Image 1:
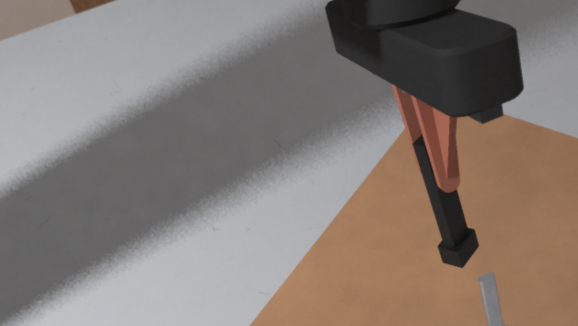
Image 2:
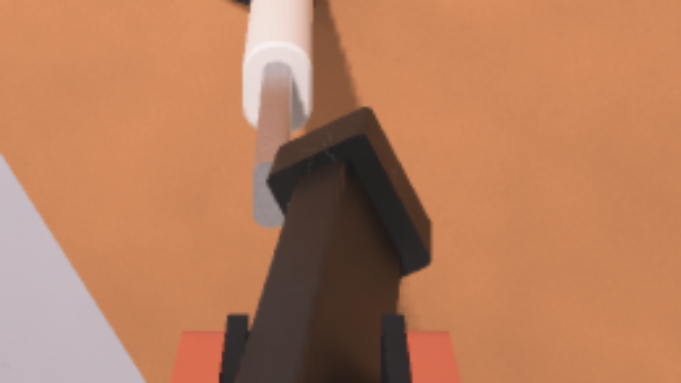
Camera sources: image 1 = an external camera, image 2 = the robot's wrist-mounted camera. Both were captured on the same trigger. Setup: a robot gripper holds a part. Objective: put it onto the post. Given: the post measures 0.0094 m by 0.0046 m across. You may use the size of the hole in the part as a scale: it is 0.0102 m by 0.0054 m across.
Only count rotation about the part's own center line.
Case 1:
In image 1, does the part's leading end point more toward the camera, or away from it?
away
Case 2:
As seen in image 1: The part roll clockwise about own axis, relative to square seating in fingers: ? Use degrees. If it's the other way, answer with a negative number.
-27
